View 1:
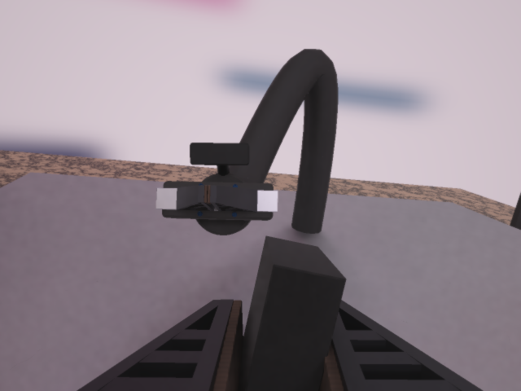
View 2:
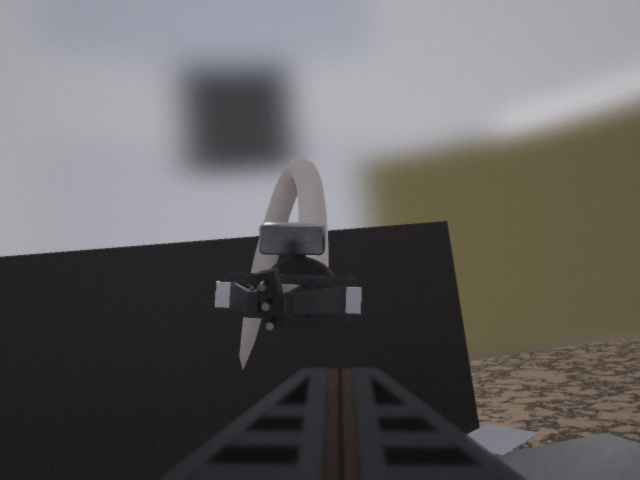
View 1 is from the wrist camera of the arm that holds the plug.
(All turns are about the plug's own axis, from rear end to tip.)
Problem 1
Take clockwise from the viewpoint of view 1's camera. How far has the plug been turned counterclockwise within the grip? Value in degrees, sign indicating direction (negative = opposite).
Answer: -13

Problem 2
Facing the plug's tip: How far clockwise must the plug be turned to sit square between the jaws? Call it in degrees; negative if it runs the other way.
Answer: 13

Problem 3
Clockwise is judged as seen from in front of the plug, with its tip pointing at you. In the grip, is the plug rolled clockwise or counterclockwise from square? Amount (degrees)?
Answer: 13° counterclockwise

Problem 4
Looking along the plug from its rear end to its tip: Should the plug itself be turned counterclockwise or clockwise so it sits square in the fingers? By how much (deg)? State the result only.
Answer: 13° counterclockwise
